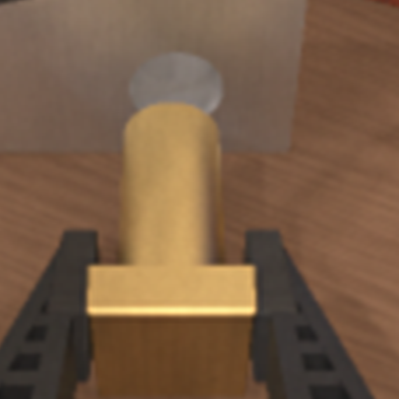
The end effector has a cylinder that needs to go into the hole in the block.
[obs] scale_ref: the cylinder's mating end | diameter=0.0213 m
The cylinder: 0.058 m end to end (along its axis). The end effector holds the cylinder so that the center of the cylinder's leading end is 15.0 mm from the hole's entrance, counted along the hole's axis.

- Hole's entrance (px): (176, 89)
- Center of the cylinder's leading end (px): (171, 138)
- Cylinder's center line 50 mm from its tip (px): (171, 321)
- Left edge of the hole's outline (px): (129, 89)
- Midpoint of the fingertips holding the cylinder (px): (171, 262)
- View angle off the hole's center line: 40°
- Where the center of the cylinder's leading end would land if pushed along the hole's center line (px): (171, 95)
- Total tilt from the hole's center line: 0°
